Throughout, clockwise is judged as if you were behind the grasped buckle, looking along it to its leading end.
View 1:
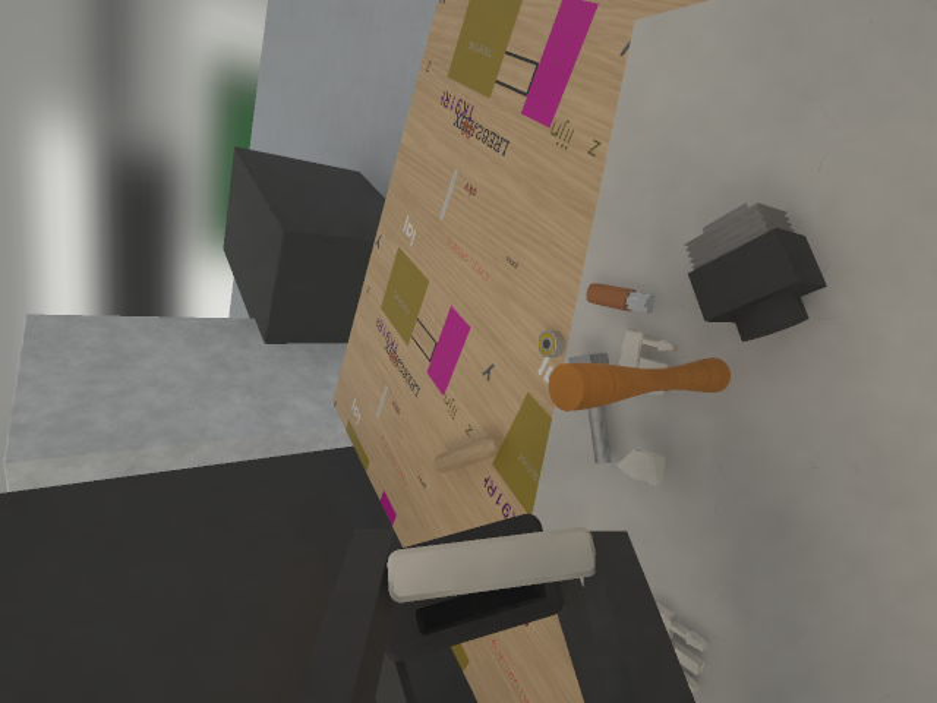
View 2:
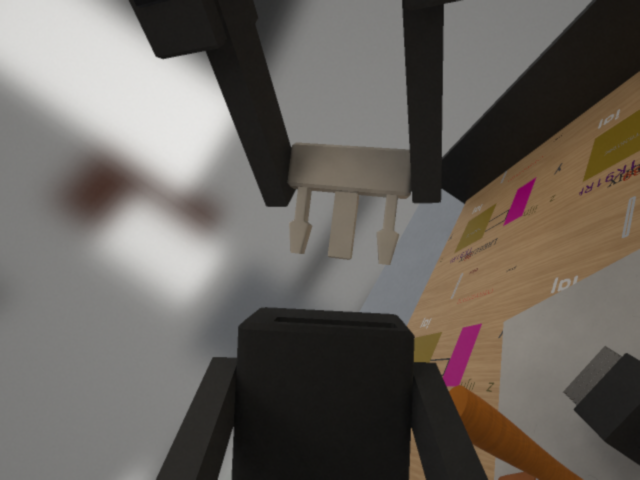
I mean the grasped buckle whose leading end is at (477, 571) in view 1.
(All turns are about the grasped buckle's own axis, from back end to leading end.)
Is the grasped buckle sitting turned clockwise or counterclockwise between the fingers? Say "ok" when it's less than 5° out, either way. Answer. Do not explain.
Counterclockwise
